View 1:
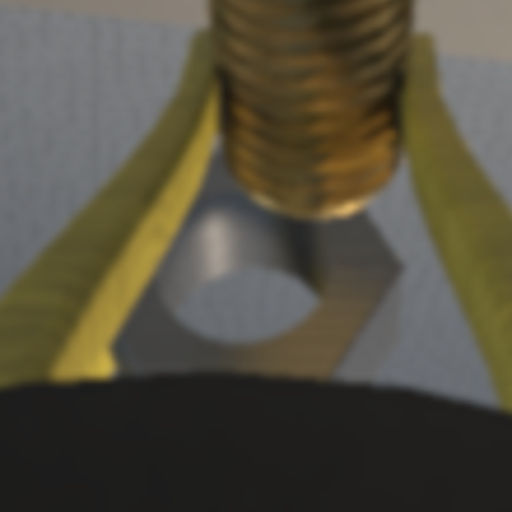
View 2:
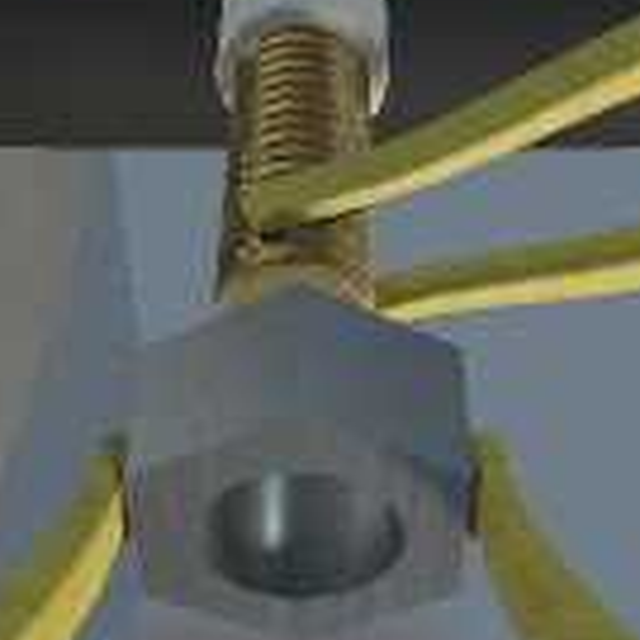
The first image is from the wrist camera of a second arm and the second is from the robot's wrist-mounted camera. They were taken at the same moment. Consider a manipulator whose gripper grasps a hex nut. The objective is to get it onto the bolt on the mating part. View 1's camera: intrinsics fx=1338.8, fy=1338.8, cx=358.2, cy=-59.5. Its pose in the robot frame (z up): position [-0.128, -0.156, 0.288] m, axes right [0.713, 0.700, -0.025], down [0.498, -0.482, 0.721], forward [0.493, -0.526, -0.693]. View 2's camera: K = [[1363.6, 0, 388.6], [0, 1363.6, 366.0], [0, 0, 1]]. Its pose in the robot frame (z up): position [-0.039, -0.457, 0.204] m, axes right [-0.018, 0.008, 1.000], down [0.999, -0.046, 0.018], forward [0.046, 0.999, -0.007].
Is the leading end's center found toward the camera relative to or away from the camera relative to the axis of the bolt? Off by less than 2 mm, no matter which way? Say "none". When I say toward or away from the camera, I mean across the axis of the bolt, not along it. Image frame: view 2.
toward
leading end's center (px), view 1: (244, 262)
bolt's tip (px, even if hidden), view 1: (313, 143)
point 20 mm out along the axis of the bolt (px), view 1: (315, 233)
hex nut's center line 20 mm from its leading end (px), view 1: (250, 337)
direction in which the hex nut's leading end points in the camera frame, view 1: [0.01, -0.72, -0.69]
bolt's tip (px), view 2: (294, 327)
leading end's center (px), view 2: (304, 408)
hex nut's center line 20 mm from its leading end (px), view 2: (301, 536)
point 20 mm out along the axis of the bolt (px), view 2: (291, 433)
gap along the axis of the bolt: 24.3 mm
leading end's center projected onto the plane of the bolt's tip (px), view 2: (307, 277)
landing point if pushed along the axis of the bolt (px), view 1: (235, 155)

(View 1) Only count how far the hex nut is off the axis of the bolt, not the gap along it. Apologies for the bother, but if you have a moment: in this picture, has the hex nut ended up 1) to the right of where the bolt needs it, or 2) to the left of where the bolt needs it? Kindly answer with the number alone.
2

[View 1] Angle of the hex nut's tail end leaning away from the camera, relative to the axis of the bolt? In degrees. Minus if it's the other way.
0

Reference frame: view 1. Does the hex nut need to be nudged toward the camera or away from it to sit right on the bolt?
Away from it

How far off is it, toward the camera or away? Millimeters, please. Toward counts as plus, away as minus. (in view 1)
+1.1 mm
